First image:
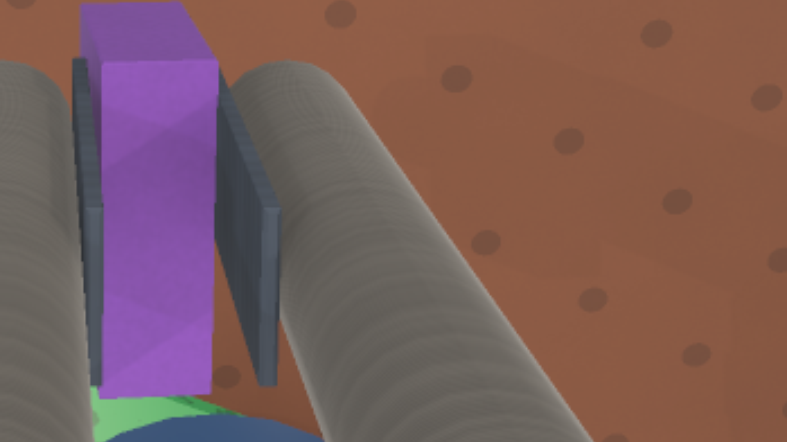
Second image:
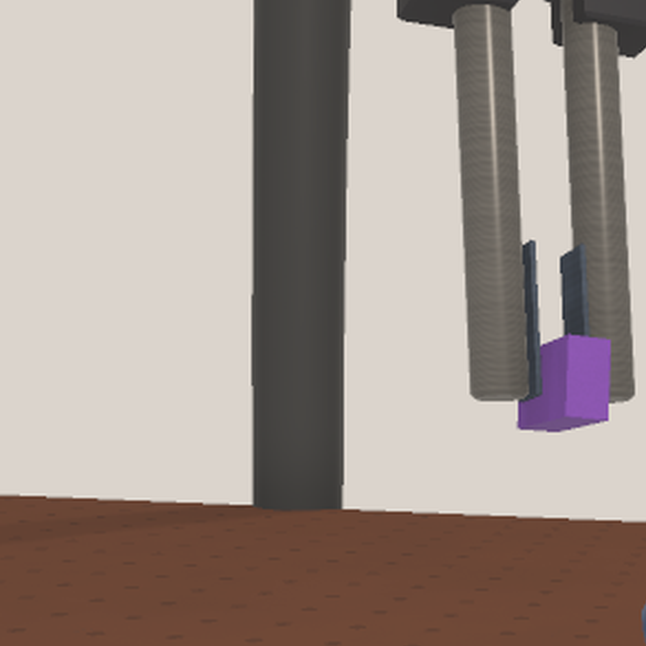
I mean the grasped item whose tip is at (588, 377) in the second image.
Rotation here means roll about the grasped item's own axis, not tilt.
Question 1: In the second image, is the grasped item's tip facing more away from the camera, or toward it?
toward

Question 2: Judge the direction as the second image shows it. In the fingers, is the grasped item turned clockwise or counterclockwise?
clockwise

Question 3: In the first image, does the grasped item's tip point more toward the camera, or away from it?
away
